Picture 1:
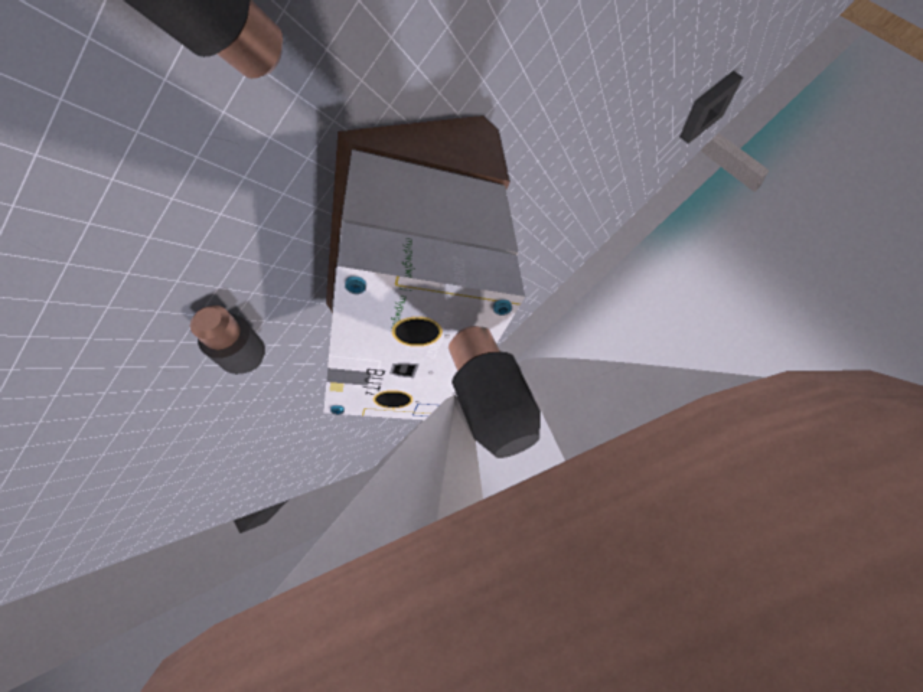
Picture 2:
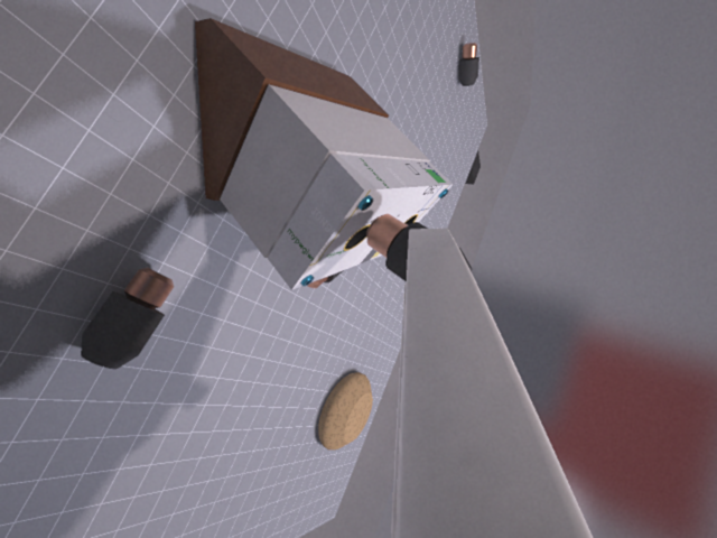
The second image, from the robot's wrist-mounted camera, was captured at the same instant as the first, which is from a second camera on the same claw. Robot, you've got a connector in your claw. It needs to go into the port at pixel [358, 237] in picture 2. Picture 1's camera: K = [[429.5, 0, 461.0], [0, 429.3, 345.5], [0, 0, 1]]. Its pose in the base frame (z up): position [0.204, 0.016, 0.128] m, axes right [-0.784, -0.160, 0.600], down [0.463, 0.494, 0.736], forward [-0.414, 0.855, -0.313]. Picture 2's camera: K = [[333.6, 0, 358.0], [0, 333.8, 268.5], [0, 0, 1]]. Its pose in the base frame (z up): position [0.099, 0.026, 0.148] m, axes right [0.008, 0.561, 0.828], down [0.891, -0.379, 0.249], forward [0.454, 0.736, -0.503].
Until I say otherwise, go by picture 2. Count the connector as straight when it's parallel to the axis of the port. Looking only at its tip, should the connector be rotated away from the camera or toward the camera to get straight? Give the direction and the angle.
Toward the camera, 11°
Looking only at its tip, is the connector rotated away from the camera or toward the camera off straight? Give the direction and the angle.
Away from the camera, 11°
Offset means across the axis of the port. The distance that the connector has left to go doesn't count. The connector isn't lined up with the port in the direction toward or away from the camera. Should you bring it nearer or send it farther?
Farther
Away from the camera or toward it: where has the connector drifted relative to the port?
Toward it
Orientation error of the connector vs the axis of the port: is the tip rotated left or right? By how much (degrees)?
13° left
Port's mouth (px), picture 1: (417, 332)
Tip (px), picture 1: (467, 336)
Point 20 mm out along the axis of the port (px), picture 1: (417, 384)
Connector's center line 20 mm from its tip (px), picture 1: (491, 388)
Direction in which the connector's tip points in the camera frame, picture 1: [-0.34, -0.79, 0.51]
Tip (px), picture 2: (375, 227)
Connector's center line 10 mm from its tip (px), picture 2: (395, 240)
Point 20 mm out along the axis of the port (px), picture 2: (388, 271)
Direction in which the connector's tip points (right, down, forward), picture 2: [-0.73, -0.55, 0.41]
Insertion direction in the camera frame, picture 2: [-0.63, -0.74, 0.23]
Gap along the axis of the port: 6 mm
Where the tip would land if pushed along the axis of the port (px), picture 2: (365, 216)
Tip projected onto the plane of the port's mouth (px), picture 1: (466, 321)
